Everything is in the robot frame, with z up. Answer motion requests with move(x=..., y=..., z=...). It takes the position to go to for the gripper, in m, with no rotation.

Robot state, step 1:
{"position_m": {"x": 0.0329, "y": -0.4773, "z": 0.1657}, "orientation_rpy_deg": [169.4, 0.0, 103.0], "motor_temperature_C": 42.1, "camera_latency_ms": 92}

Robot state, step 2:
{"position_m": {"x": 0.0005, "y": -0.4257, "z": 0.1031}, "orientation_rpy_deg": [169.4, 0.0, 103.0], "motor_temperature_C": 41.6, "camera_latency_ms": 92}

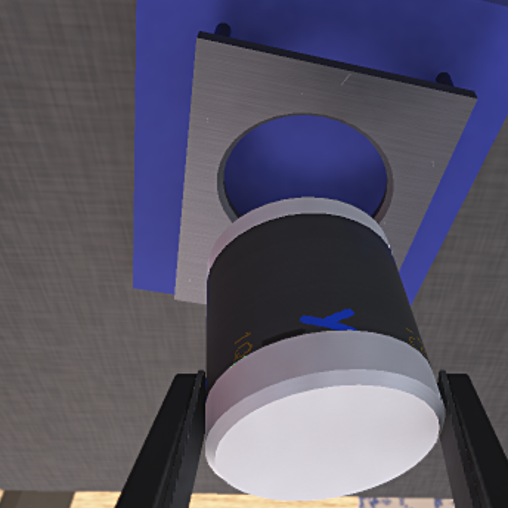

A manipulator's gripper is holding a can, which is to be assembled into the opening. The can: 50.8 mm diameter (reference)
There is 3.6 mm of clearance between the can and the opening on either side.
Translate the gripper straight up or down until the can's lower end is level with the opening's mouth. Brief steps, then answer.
Now at {"x": 0.0005, "y": -0.4257, "z": 0.1031}
Move by {"x": 0.0000, "y": 0.0000, "z": -0.0462}
x: 0.0005 + 0.0000 = 0.0005
y: -0.4257 + 0.0000 = -0.4257
z: 0.1031 - 0.0462 = 0.0569
Final answer: move(x=0.0005, y=-0.4257, z=0.0569)
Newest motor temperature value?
41.6 C
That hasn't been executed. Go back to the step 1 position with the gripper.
move(x=0.0329, y=-0.4773, z=0.1657)
